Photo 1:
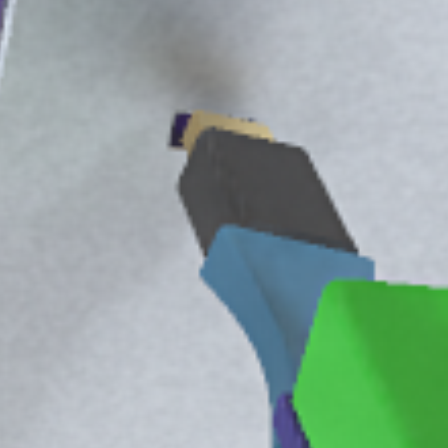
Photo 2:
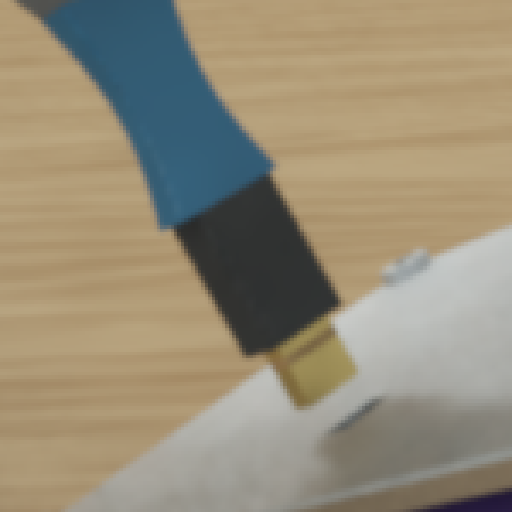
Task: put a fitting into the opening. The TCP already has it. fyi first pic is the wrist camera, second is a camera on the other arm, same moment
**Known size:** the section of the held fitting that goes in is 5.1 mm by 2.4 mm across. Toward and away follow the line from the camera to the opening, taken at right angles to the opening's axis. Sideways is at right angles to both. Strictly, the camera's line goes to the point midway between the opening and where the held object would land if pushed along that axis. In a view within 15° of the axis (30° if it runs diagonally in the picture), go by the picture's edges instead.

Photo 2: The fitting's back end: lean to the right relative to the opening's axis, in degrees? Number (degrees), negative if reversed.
0.0
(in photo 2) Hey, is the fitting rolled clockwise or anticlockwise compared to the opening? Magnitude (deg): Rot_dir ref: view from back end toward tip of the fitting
Clockwise, 8.7°
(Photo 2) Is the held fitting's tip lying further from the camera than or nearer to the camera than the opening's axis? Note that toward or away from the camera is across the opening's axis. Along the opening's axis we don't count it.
Further
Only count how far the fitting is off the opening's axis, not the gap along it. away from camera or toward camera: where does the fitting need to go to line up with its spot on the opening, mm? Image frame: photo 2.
toward camera, 1 mm
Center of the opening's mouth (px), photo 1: (212, 134)
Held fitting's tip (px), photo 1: (223, 131)
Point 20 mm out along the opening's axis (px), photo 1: (285, 298)
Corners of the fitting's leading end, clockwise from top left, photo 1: (193, 107), (266, 124), (253, 154), (180, 137)
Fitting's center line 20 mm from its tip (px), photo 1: (299, 298)
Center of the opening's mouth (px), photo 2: (357, 414)
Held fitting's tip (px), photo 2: (328, 391)
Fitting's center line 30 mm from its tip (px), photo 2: (133, 45)
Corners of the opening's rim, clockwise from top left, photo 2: (324, 434), (368, 400), (390, 393), (345, 428)
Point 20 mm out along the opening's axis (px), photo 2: (228, 184)
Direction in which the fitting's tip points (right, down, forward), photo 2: [0.48, 0.87, 0.11]
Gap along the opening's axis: 2 mm
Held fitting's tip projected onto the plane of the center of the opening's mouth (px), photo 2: (343, 418)
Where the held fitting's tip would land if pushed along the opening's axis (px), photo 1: (215, 113)
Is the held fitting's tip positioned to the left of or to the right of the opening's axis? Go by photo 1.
Right
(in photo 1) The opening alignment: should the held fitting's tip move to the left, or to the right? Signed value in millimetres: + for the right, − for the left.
-1
